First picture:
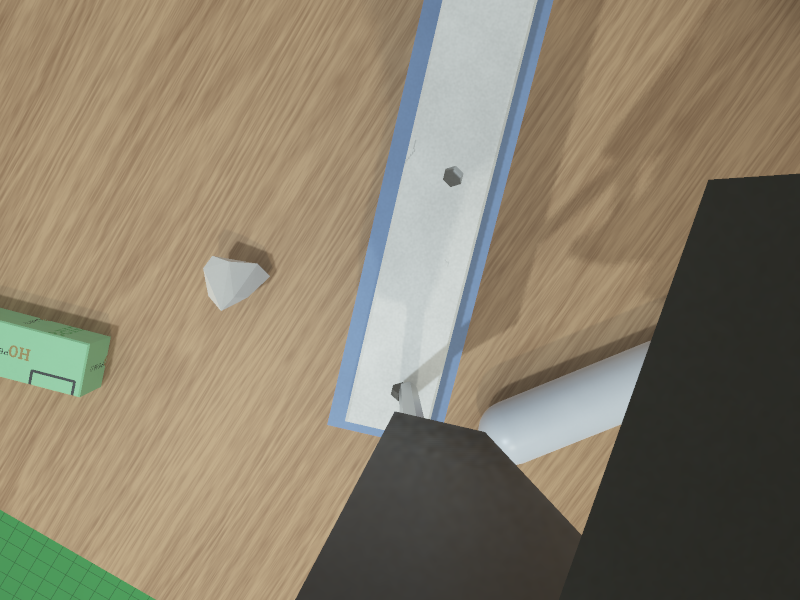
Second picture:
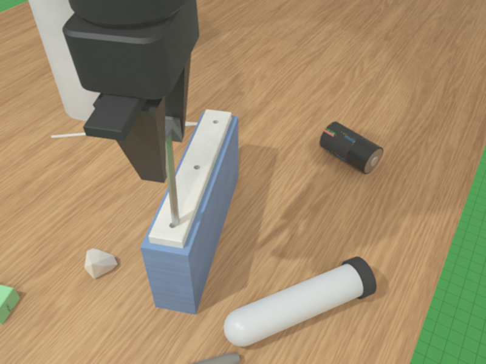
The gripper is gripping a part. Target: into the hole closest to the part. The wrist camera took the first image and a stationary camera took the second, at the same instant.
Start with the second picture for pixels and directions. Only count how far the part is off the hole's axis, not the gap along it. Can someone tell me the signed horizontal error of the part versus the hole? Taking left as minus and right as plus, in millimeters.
+2.2 mm

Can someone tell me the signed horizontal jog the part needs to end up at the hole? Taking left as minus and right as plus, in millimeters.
-2.2 mm

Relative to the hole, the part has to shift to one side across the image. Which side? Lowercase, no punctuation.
left

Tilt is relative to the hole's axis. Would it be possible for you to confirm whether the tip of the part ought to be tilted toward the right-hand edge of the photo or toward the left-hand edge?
It ought to be tilted toward the right-hand edge.

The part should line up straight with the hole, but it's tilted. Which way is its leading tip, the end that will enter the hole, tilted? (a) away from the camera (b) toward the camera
b

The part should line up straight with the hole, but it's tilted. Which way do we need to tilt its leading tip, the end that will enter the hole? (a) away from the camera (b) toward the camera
a

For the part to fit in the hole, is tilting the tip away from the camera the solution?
Yes
